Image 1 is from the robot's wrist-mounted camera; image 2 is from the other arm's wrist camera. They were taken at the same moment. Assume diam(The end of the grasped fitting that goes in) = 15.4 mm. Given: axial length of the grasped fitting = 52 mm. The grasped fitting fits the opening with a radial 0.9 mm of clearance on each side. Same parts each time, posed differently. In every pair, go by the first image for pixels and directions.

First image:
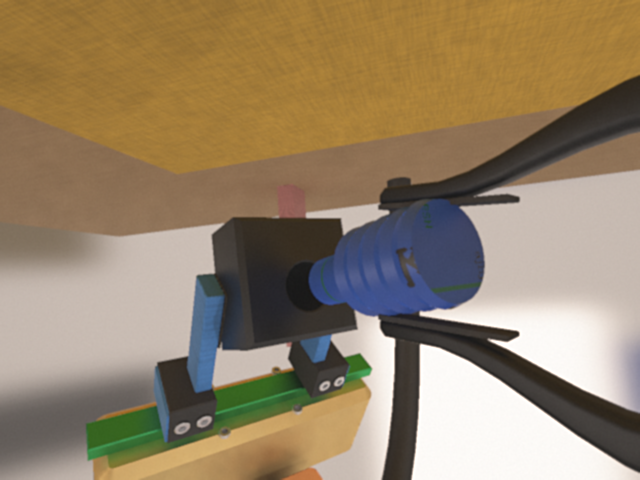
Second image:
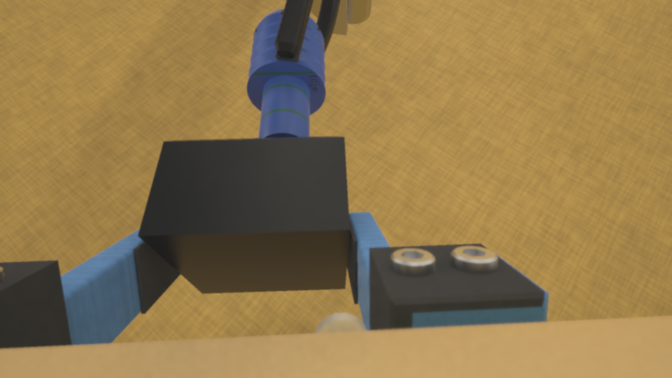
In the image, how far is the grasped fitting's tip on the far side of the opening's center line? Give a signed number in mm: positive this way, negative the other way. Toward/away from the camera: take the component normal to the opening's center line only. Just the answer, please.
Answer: 2
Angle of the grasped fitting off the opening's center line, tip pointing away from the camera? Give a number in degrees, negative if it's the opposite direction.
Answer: 0
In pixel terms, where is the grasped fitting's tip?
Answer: (328, 281)
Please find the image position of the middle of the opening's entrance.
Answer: (309, 285)
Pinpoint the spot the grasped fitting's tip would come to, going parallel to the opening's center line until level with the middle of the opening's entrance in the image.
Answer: (314, 284)
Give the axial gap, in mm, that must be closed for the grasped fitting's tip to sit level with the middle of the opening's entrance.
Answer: 9 mm

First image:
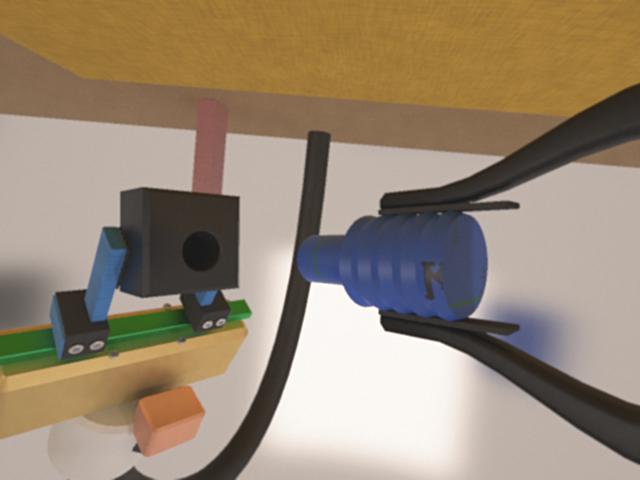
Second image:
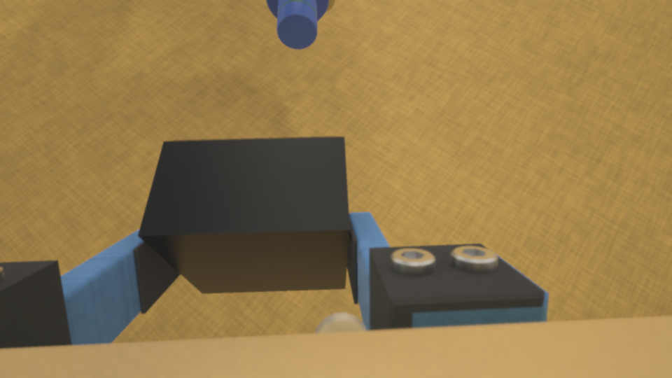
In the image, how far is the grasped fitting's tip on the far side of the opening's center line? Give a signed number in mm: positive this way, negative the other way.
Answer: 5
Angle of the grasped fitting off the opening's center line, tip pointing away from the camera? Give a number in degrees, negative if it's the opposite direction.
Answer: 1
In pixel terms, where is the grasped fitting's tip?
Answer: (314, 258)
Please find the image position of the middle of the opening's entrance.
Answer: (202, 251)
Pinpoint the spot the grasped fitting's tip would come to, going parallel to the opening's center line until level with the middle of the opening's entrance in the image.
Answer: (213, 251)
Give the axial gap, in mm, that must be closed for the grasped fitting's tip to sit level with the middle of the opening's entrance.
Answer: 63 mm

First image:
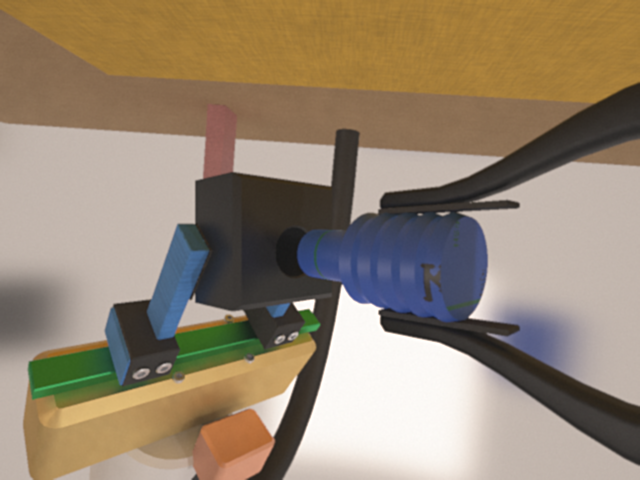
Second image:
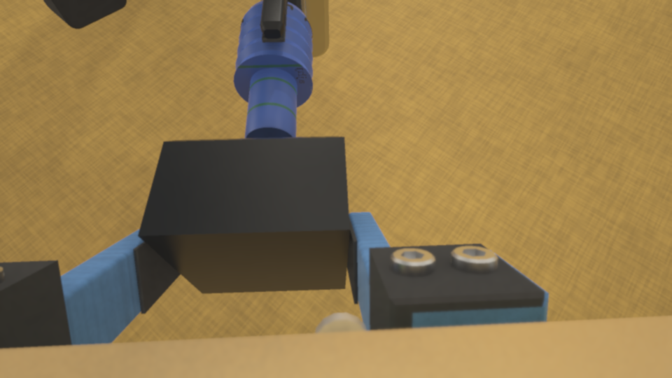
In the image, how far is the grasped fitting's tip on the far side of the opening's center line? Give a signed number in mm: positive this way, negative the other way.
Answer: -2
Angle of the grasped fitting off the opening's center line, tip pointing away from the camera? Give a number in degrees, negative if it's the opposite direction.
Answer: 0
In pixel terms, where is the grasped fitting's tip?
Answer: (314, 252)
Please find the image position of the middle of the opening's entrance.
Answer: (296, 252)
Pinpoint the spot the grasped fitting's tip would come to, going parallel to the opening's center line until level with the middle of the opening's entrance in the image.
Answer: (292, 252)
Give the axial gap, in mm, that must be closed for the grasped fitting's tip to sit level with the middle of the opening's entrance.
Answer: 11 mm

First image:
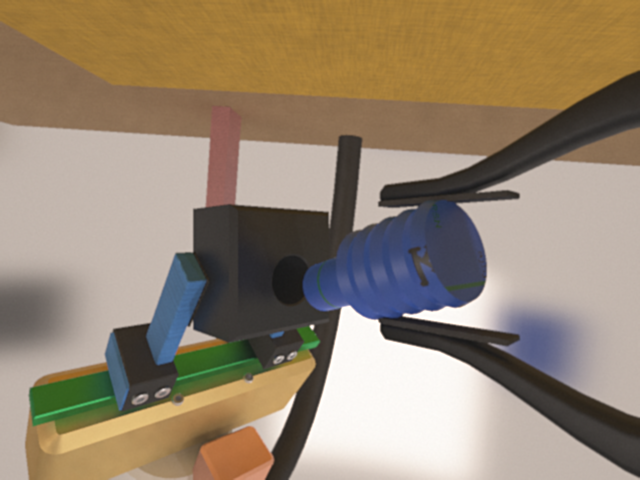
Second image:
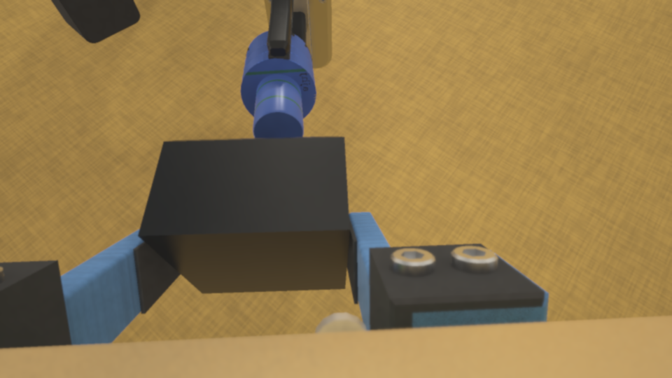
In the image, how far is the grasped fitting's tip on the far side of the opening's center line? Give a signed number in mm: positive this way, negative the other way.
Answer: 1
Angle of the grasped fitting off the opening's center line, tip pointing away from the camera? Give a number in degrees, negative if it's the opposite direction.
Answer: 7
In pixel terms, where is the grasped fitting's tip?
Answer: (321, 287)
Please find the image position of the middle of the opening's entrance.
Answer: (293, 280)
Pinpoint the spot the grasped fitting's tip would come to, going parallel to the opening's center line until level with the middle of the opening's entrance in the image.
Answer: (294, 284)
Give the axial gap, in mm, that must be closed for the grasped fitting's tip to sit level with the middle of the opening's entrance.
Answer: 14 mm
